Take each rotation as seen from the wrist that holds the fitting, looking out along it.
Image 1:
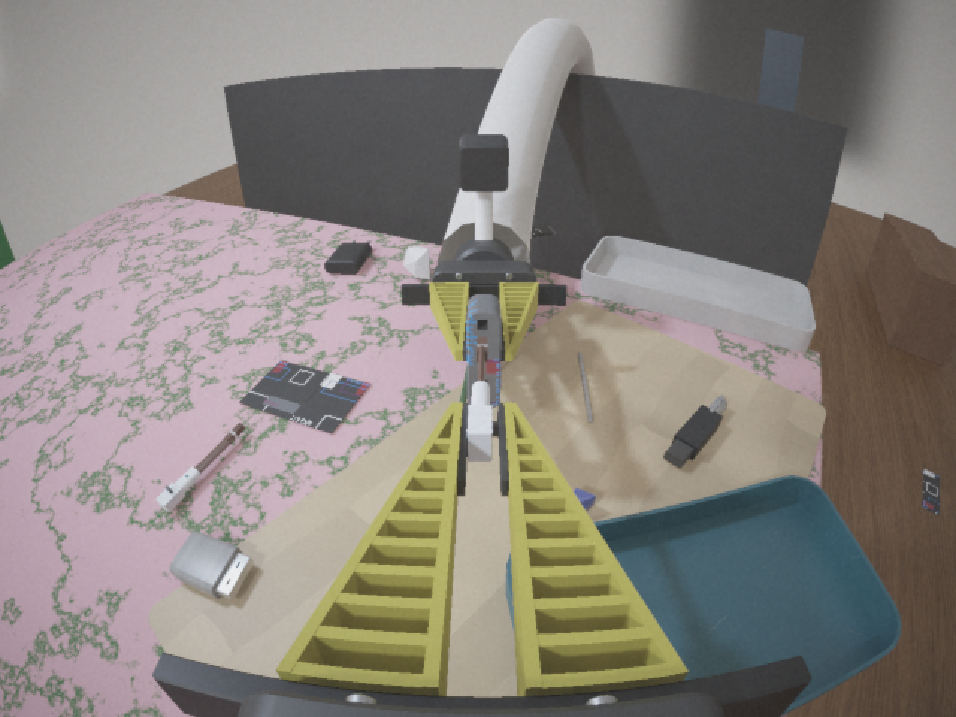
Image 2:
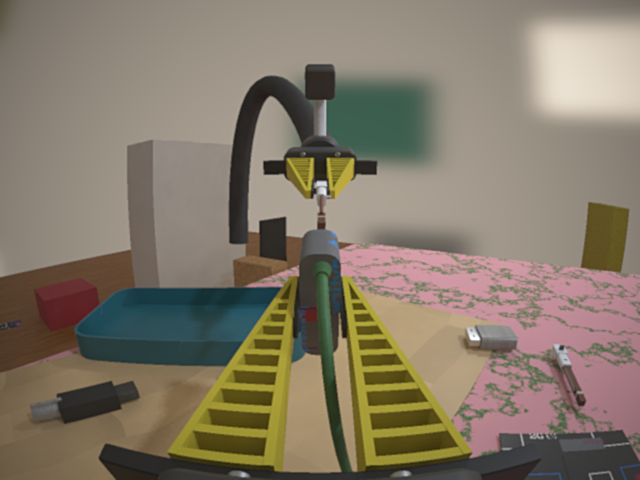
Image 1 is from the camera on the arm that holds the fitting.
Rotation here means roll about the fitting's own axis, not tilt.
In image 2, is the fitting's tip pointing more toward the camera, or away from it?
toward
